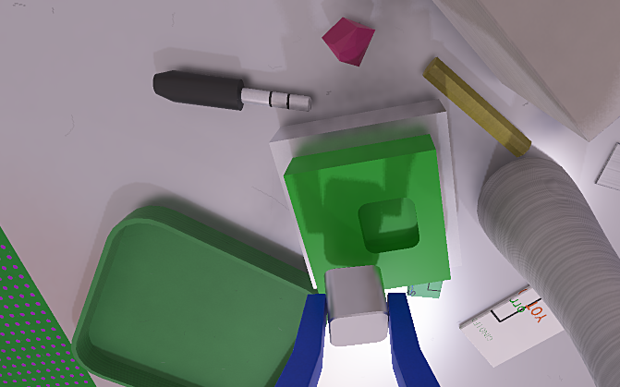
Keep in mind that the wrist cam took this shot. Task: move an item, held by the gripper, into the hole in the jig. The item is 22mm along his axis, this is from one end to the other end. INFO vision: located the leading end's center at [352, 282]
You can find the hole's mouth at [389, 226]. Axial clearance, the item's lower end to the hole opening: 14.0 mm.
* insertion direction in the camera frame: [-0.03, -0.50, 0.86]
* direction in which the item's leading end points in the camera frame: [-0.16, -0.76, 0.62]
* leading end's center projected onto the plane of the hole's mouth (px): [354, 264]
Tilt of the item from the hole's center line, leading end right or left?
left
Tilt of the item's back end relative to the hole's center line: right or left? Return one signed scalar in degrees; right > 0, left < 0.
9
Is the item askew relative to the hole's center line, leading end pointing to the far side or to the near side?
near side
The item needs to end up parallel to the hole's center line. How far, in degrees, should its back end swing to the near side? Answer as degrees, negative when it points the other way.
20
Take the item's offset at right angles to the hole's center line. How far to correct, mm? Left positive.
-14.3 mm
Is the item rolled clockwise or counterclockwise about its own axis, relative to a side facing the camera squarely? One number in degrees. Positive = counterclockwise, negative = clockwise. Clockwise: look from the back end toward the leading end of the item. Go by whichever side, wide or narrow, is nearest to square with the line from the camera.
-4
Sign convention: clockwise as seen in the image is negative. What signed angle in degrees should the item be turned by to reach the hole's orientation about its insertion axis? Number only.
11
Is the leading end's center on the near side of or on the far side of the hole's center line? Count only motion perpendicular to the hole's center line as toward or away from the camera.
far side
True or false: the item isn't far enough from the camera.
False
